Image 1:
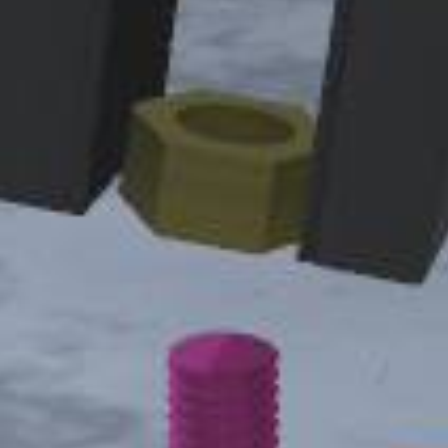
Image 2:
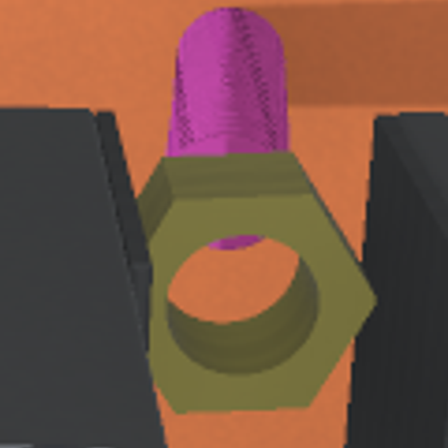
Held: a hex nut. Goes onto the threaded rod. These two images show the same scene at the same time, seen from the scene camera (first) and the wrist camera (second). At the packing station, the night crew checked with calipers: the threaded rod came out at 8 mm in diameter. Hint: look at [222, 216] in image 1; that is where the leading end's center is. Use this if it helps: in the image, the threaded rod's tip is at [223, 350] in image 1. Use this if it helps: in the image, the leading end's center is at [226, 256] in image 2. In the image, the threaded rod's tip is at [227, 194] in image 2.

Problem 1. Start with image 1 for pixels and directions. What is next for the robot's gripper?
Tilt the hex nut's tail end 8.0° to the left, pivoting on its leading end. Then push it straight on.
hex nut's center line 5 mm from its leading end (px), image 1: [232, 148]
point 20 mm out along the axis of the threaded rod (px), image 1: [221, 75]
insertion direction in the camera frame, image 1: [-0.02, 0.94, 0.34]
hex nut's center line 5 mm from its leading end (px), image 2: [238, 292]
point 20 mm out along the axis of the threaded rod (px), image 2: [224, 335]
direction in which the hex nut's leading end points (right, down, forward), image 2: [-0.02, -0.34, 0.94]
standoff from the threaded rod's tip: 10 mm
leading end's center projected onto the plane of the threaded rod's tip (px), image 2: [227, 192]
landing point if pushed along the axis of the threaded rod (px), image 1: [223, 349]
